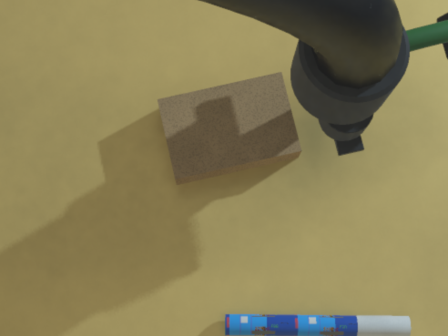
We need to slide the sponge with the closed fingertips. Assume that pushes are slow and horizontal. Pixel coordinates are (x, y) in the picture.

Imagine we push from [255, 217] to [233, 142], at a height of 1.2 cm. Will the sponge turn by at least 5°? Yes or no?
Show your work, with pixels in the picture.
In the picture, it goes mostly up.
The center of mass is at [228, 128].
The push's line passes through the center of mass.
Pushing up, through the center of mass, slides it with almost no turn.
Answer: No
